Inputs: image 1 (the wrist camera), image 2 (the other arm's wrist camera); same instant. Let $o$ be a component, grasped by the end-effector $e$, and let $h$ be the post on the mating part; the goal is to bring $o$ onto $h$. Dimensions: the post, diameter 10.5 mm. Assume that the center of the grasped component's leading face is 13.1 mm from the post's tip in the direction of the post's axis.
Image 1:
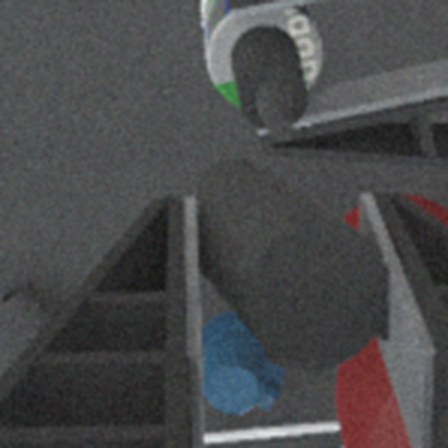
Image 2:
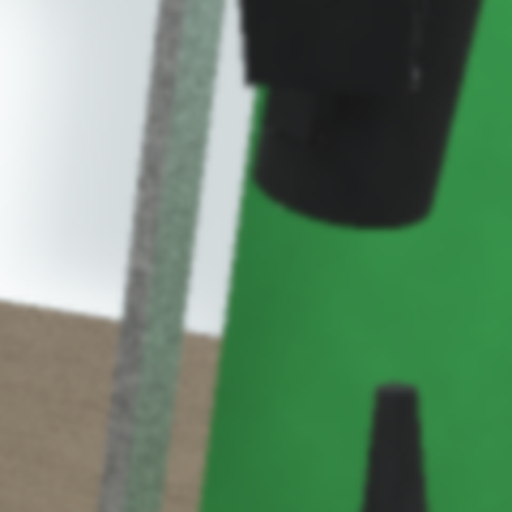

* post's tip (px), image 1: (281, 130)
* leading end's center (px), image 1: (233, 217)
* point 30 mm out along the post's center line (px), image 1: (308, 247)
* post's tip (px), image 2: (396, 387)
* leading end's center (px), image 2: (341, 192)
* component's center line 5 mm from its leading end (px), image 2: (355, 130)
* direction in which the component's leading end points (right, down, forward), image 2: [-0.17, 0.88, 0.43]
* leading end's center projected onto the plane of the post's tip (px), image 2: (339, 363)
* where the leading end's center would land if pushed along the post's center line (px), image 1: (228, 169)

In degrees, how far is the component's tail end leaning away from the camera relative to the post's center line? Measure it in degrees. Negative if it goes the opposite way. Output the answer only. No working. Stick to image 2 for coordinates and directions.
-14

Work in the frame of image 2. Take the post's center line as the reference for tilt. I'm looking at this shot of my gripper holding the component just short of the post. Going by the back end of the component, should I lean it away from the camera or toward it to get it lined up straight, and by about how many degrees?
Away from the camera, 14°

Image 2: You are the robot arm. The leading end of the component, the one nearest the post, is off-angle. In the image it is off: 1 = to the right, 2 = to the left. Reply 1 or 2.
2

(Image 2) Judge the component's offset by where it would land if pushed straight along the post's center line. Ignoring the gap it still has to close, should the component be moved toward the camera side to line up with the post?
Yes

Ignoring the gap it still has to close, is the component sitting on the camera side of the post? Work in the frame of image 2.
No

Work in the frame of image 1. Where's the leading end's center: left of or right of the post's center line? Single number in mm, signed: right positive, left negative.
-7

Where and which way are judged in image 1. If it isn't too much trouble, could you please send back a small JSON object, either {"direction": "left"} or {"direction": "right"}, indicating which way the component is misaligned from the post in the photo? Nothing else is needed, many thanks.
{"direction": "left"}

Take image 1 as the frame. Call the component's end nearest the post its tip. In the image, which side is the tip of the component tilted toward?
Left
